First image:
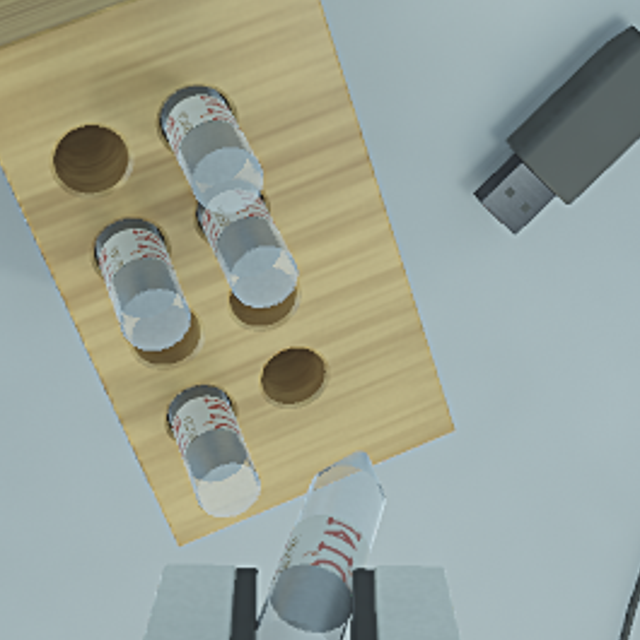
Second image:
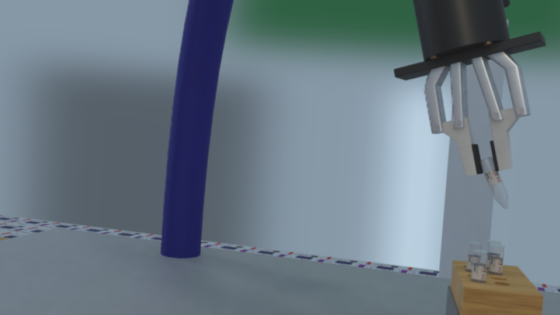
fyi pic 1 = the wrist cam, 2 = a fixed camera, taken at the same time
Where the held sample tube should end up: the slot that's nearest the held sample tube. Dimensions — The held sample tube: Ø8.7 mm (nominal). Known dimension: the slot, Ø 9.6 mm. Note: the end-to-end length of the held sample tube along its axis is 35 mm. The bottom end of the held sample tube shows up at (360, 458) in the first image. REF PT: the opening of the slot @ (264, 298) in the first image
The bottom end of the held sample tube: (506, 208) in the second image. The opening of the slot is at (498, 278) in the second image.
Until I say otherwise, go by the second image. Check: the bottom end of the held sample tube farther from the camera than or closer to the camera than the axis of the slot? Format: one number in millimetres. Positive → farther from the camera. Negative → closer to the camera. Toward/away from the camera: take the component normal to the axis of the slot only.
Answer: 2.3
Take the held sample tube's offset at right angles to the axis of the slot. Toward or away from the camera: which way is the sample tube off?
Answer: Away from the camera
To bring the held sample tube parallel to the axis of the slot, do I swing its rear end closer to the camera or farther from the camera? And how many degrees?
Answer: 4° closer
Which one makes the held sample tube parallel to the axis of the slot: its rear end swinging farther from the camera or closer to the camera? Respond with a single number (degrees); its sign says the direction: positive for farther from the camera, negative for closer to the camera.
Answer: -4
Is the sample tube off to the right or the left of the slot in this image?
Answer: The right
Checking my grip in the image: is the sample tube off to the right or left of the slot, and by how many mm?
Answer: Right, 1.3 mm
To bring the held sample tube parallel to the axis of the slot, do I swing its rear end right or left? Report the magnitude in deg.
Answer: 27° right
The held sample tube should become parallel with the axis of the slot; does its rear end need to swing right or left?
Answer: Right
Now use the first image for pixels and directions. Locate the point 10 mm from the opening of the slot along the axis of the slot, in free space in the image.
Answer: (281, 332)
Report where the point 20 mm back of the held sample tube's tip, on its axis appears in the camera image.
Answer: (323, 563)
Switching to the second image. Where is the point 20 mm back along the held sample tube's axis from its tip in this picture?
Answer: (494, 179)
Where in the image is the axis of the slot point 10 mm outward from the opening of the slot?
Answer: (499, 262)
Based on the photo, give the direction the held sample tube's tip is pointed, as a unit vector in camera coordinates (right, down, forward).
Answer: [0.35, 0.92, -0.16]
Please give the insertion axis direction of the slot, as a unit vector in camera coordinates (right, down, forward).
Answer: [-0.07, 1.00, 0.06]
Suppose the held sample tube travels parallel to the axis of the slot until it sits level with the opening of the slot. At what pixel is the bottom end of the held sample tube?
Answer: (500, 277)
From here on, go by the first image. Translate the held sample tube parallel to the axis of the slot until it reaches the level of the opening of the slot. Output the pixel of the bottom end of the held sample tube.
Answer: (270, 282)
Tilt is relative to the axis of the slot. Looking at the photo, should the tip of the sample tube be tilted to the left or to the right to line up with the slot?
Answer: To the left.
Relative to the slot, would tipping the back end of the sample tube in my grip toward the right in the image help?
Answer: Yes
